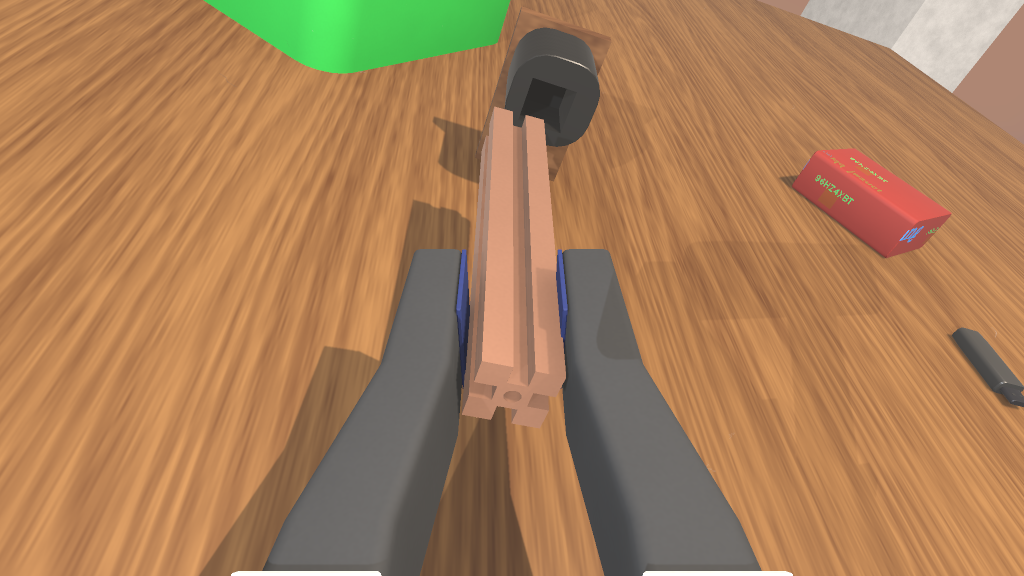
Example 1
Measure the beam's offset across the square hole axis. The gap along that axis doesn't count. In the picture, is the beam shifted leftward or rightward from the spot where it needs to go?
It's shifted leftward.
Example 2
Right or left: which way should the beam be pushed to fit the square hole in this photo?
It should be pushed to the right.
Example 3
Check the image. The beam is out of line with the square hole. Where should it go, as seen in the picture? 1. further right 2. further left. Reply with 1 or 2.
1
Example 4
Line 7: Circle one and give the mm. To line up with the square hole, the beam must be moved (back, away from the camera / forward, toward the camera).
Back, away from the camera, 2.6 mm
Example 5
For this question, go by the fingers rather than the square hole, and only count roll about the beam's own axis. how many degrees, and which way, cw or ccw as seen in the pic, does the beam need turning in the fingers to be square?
16° ccw
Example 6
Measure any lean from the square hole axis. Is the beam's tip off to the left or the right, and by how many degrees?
The left, 2°
